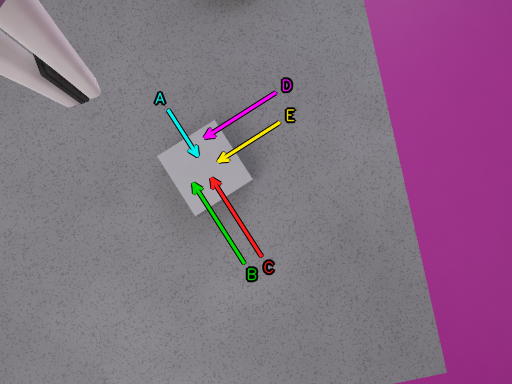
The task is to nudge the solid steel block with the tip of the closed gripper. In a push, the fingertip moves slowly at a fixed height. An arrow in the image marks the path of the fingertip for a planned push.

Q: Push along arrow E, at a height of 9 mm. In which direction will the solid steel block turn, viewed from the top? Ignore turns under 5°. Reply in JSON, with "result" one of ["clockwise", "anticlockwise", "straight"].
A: {"result": "straight"}
